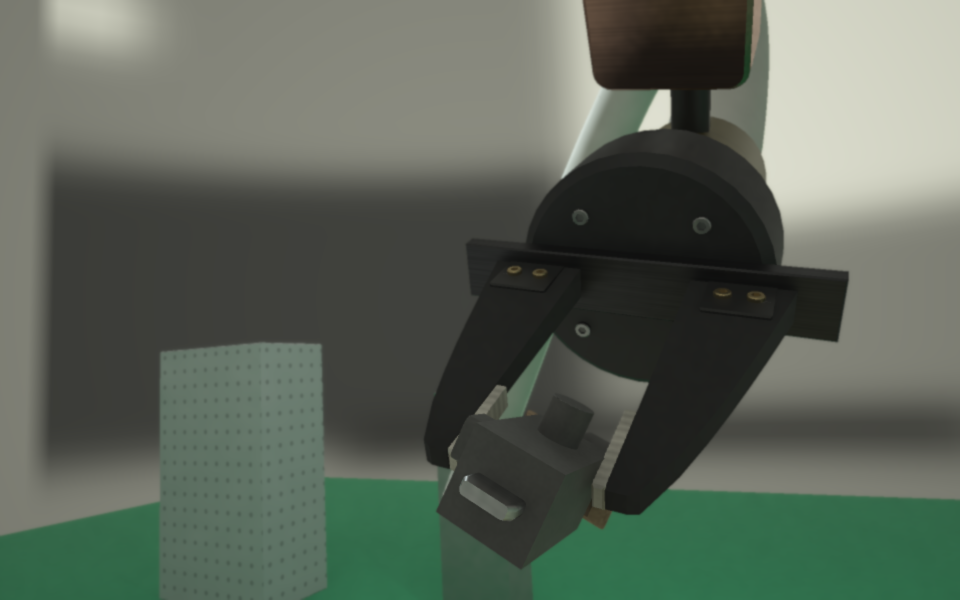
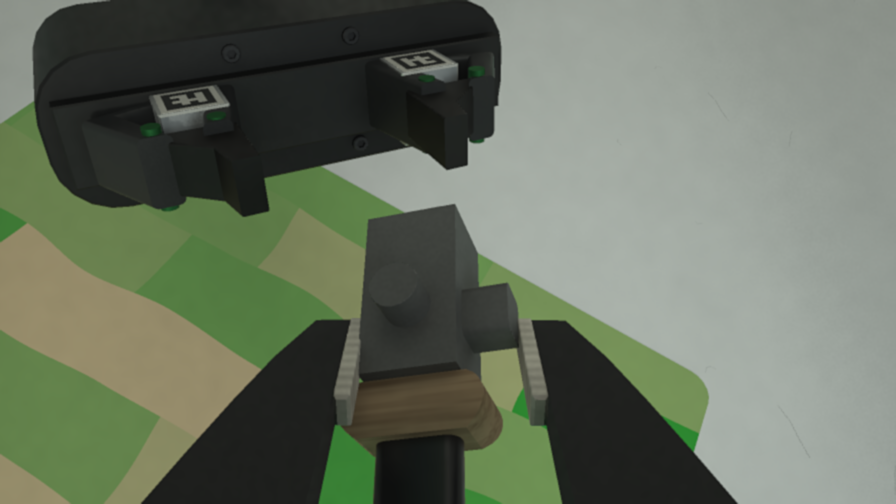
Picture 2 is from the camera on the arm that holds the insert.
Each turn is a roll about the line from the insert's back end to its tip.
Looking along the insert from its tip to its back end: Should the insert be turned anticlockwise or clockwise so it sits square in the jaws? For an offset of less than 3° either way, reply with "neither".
Anticlockwise

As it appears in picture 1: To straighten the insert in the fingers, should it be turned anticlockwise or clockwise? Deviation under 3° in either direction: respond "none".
Anticlockwise

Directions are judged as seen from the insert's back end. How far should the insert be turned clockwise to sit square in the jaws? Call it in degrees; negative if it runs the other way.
16.9
